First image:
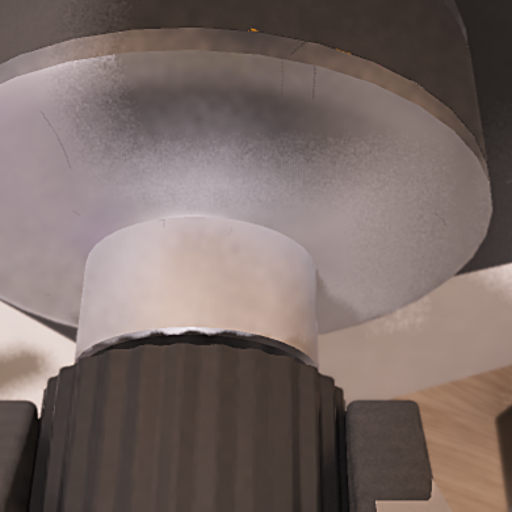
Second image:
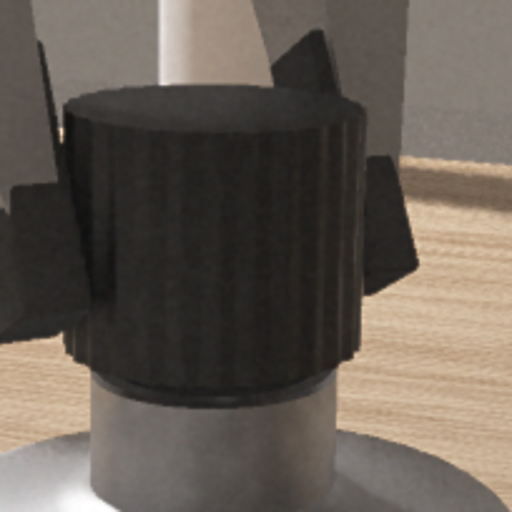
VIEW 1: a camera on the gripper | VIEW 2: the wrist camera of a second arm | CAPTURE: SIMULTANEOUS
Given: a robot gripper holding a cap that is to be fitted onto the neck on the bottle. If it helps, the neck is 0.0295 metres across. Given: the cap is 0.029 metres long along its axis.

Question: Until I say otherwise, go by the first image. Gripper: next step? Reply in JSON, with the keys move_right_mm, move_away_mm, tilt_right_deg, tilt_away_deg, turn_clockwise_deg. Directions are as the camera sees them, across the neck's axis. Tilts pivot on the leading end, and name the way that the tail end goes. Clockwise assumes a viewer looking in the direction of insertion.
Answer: {"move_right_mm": 0.0, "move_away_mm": 0.5, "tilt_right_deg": 0, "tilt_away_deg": 0, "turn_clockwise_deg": 0}
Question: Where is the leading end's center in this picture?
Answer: [195, 402]
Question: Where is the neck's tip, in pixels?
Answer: [196, 381]
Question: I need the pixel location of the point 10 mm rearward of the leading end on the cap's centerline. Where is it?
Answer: [191, 489]
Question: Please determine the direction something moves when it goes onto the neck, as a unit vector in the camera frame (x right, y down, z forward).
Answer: [0.00, -0.81, 0.58]
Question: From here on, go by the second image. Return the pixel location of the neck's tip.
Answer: [215, 364]
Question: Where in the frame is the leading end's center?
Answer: [214, 341]
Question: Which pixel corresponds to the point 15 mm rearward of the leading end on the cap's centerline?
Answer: [215, 220]
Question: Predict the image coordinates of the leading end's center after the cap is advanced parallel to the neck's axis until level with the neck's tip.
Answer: [213, 363]
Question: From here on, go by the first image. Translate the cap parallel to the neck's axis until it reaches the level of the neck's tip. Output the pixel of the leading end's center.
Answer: [196, 379]
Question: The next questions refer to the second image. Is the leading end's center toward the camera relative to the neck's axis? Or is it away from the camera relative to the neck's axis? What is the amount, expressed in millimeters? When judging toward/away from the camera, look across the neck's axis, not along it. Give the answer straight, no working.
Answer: 0 mm
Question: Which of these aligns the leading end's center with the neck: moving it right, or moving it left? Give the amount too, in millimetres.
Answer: 0 mm
